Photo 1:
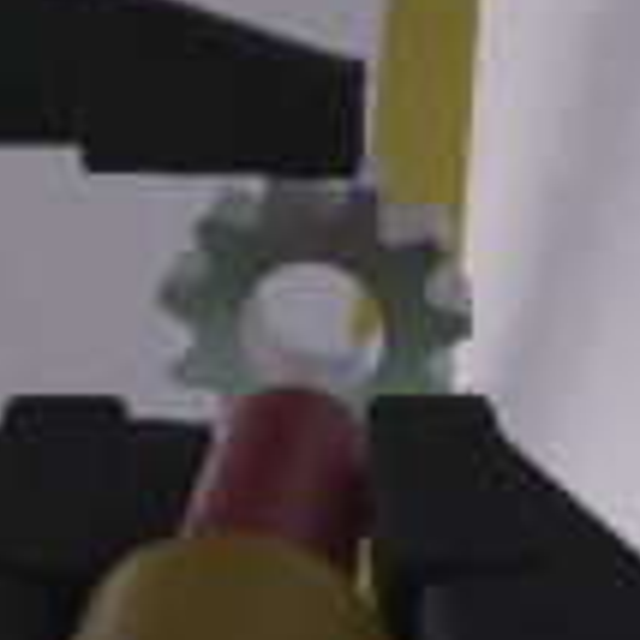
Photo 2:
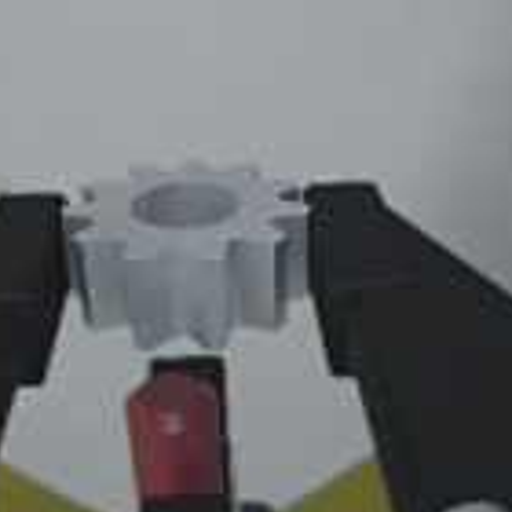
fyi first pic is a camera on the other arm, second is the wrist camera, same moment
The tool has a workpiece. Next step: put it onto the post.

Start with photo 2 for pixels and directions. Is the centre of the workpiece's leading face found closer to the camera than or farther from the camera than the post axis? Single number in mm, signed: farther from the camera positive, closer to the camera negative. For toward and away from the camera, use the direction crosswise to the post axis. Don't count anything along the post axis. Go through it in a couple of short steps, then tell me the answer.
Photo 2: leading end at (190, 286), post at (170, 392)
Photo 1: leading end at (311, 332), post at (297, 448)
Let g be the gap along the axis, d the offset away from photo 2's camera, and s the offset to the right in photo 2
s ≈ 3.7 mm
In photo 2 it looks 13.4 mm out along the axis: 0.79 g + 0.61 d - 0.01 s = 13.4
In photo 1 it looks -1.6 mm across the axis (right is positive): 0.98 d - 0.18 s = -1.6
Solving: g = 17.7 mm, d = -1.0 mm
=> -1.0
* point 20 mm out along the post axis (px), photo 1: (321, 359)
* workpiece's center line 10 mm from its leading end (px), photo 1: (322, 297)
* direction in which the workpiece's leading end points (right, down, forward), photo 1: [-0.10, 0.27, -0.96]
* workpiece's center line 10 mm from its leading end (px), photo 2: (186, 217)
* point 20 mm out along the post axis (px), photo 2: (159, 268)
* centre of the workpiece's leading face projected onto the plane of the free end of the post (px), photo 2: (197, 394)
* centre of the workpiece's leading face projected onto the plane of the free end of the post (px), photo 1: (288, 407)
